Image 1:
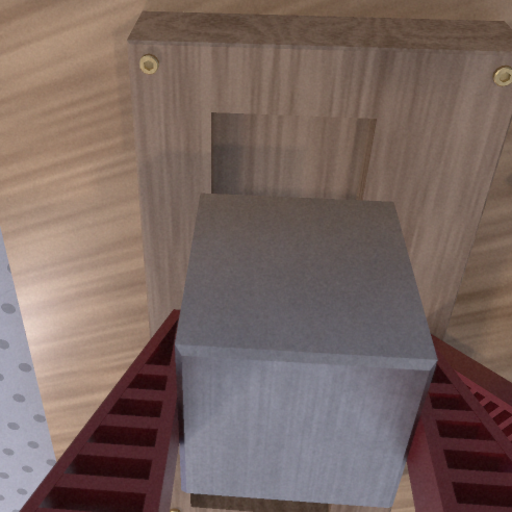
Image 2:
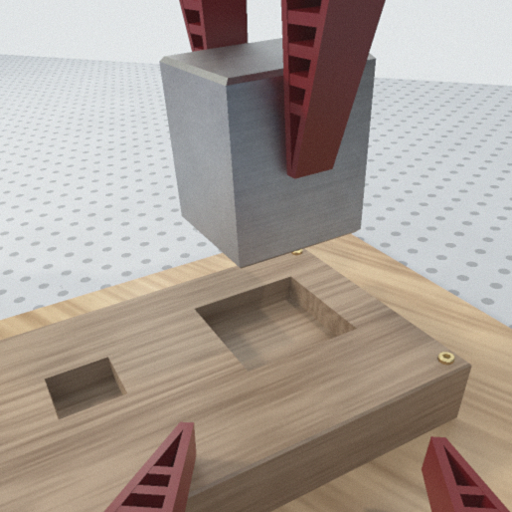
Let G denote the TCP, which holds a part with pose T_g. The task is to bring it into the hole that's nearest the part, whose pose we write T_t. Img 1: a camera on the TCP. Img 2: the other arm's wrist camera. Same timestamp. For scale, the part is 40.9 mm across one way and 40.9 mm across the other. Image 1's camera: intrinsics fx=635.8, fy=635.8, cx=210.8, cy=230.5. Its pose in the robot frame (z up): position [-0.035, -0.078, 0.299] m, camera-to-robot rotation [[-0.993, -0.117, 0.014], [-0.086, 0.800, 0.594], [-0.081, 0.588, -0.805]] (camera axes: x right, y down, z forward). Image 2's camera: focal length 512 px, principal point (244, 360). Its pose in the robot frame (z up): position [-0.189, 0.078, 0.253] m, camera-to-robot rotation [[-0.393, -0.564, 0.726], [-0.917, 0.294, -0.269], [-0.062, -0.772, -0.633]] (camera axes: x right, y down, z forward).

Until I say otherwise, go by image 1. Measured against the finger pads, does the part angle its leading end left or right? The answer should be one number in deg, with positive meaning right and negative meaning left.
0

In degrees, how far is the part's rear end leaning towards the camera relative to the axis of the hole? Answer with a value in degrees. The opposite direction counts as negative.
0

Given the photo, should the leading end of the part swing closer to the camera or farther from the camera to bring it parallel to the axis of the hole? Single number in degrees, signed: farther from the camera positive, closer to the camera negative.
0

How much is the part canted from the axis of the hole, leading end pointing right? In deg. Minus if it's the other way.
0
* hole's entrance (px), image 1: (287, 185)
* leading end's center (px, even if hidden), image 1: (288, 268)
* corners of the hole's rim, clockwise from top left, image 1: (211, 112), (376, 118), (354, 249), (210, 242)
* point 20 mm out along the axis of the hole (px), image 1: (288, 227)
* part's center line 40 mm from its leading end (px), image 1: (293, 407)
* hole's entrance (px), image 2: (272, 318)
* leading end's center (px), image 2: (267, 225)
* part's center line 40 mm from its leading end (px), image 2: (262, 83)
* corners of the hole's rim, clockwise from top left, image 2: (194, 308), (290, 276), (356, 328), (248, 371)
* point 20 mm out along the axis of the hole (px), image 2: (270, 268)
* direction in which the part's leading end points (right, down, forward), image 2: [0.06, 0.77, 0.63]
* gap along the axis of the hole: 35.3 mm
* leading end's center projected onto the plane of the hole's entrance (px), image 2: (270, 318)
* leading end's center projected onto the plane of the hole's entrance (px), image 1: (286, 187)
